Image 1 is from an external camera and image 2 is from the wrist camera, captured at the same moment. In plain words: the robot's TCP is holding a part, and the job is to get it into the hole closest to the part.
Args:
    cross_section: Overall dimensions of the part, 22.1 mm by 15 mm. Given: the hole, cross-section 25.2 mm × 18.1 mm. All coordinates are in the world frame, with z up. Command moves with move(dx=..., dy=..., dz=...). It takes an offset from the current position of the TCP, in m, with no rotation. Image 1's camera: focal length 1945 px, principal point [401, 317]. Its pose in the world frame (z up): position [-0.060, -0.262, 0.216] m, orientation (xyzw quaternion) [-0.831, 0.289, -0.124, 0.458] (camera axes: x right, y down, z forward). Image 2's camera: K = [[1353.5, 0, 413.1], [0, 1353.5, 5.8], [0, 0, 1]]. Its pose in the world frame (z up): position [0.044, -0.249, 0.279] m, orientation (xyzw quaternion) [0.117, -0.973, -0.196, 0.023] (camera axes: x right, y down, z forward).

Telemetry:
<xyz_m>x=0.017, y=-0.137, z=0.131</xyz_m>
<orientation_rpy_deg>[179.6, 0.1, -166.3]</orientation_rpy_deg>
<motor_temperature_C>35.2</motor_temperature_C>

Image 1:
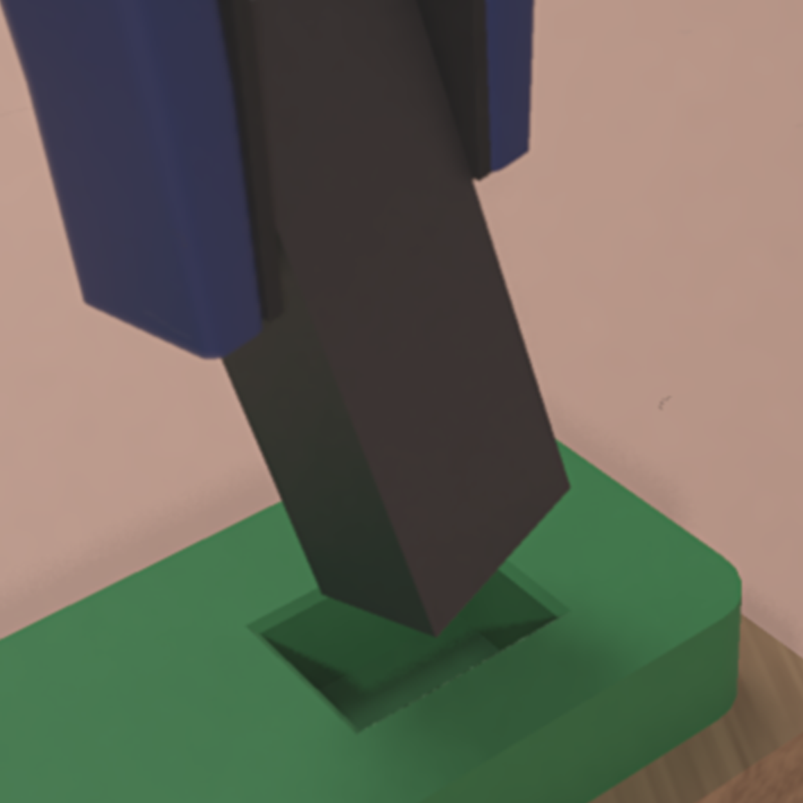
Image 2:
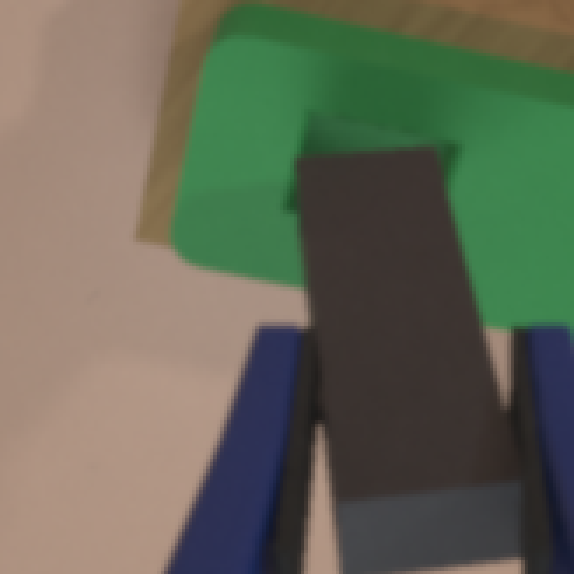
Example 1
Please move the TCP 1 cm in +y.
move(dx=0.000, dy=0.010, dz=0.000)
